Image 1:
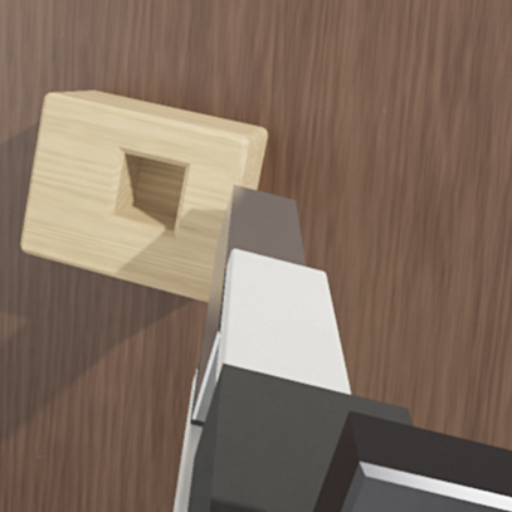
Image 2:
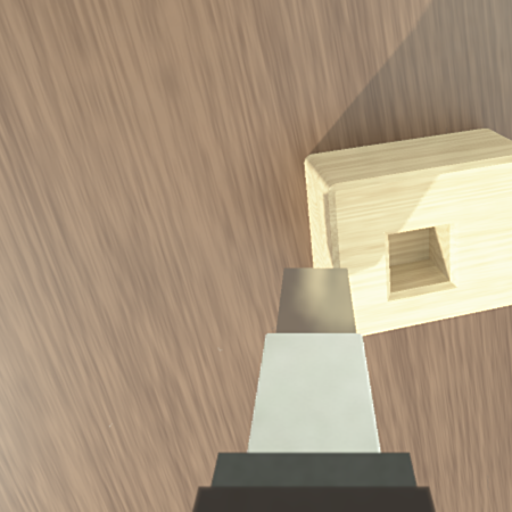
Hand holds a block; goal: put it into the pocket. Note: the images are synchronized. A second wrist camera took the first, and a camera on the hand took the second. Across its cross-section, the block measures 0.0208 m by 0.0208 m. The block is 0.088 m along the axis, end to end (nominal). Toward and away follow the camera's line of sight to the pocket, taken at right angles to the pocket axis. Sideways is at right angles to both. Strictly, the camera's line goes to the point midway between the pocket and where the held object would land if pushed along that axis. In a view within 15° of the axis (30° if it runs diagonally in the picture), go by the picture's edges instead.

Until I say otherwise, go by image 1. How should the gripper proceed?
Tilt the block's back end 11° left and 10° up in the image, pivoting on its tip. Roll it 5° counterclockwise, as seen from its back end. Move the block 40.4 mm left and 6.5 mm up in the image. Then slide it straight in.
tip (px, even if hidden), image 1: [256, 220]
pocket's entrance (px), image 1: [147, 192]
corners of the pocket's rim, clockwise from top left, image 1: [122, 153], [184, 168], [172, 232], [111, 216]
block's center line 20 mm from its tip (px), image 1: [255, 246]
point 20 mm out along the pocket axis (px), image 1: [124, 203]
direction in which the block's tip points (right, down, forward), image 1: [0.00, -0.24, 0.97]
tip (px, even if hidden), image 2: [315, 297]
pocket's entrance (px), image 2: [422, 260]
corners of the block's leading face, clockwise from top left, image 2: [285, 269], [345, 269], [345, 324], [286, 324]
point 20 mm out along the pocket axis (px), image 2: [445, 286]
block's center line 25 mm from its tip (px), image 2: [316, 329]
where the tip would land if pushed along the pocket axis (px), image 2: [310, 286]
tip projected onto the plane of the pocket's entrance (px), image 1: [260, 215]
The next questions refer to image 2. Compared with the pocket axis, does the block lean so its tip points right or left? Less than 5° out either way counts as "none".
right
